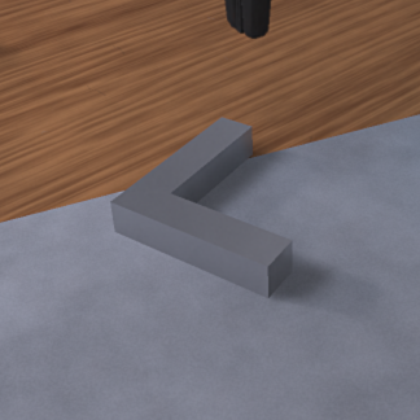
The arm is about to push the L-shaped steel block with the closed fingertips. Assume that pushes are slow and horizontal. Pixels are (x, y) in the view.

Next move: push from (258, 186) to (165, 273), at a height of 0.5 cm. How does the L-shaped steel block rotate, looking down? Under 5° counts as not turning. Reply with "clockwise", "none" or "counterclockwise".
clockwise
